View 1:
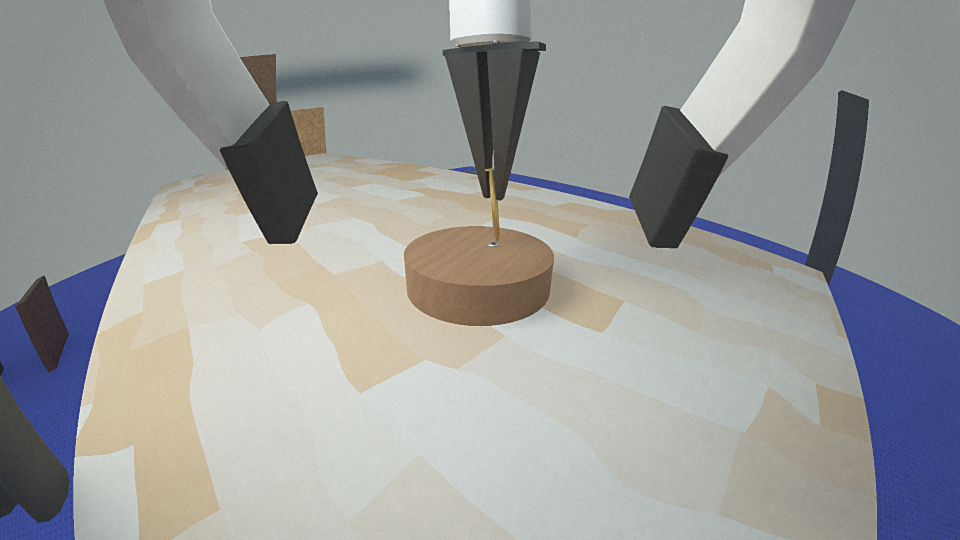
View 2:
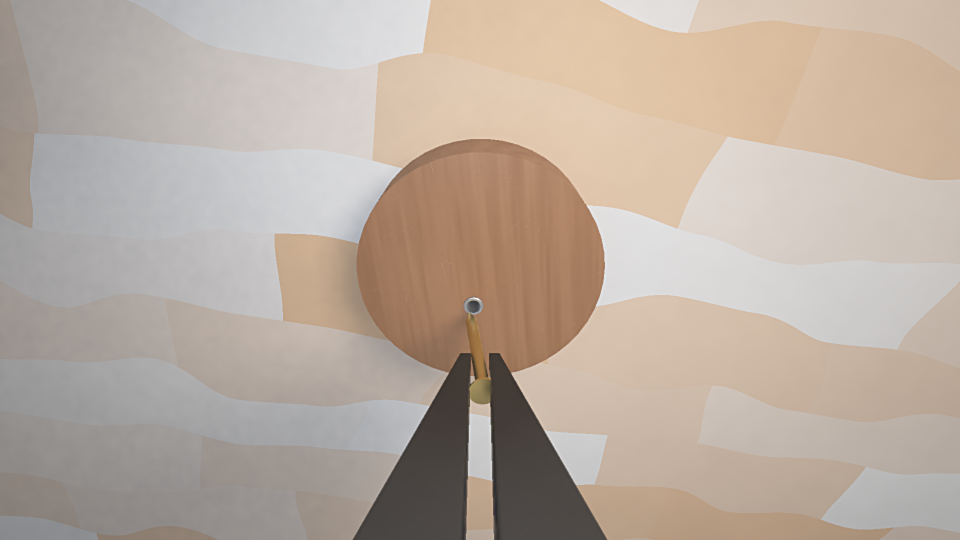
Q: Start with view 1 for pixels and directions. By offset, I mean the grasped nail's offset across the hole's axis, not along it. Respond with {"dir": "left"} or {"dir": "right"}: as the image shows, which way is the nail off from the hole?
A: {"dir": "right"}
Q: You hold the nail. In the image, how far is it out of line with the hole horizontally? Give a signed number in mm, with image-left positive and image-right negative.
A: -4 mm
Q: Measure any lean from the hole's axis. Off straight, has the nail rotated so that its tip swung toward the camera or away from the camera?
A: Toward the camera
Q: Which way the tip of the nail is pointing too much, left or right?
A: It points too much to the right.
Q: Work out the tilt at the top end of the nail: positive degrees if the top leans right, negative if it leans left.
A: -6°
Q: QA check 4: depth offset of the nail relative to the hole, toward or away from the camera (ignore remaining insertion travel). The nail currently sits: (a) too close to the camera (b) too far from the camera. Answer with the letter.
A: b
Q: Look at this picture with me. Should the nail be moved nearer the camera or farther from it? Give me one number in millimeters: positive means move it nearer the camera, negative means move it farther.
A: +2 mm
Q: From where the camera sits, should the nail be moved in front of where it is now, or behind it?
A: in front
